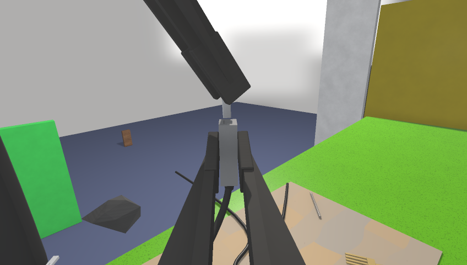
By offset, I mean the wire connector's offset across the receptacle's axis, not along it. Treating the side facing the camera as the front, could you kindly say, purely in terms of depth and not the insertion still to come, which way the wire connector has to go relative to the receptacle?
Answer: Toward the front
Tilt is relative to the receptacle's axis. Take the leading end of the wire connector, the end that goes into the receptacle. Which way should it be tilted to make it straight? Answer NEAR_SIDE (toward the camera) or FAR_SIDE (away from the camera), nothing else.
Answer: NEAR_SIDE
